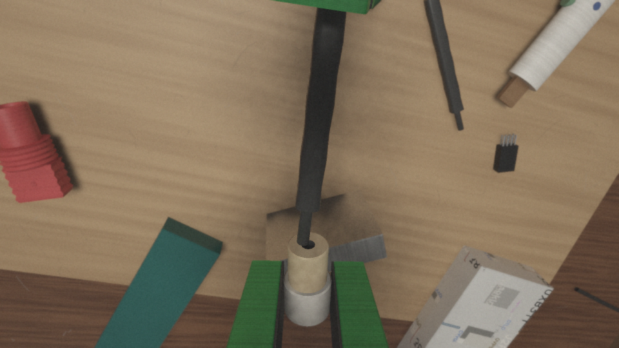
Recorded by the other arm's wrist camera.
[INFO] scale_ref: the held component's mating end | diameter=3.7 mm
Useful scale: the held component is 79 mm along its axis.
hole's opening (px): [308, 244]
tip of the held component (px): [302, 242]
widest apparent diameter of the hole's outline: 14 px
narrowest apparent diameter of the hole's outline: 9 px
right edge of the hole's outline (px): [315, 244]
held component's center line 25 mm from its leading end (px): [312, 165]
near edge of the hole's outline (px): [308, 249]
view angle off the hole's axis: 48.7 degrees

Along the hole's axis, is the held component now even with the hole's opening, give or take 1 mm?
yes
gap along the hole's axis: 0.9 mm
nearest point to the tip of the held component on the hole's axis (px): [308, 242]

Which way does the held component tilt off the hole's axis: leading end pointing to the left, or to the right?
left

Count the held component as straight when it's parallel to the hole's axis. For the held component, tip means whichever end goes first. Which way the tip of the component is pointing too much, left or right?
It points too much to the left.

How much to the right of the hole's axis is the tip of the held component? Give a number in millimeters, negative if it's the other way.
-1.6

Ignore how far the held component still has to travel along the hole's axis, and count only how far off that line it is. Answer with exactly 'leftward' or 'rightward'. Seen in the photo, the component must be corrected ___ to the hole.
rightward

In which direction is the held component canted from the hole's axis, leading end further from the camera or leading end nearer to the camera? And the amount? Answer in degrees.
4.9 degrees nearer

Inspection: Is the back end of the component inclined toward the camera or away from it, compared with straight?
The back end is inclined 4.9° away from the camera.

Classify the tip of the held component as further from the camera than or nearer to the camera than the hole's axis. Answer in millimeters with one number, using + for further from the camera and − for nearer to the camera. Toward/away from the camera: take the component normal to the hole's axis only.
-0.1
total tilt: 7.3 degrees
